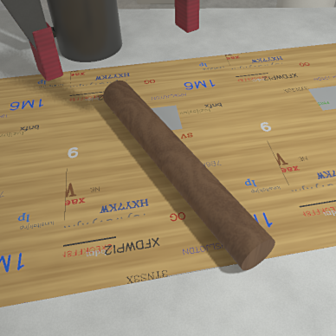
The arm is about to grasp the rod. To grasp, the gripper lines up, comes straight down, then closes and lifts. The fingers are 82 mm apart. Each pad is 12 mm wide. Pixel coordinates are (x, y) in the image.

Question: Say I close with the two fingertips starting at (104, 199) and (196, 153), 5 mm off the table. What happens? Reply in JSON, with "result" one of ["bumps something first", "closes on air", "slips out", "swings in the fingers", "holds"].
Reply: {"result": "holds"}
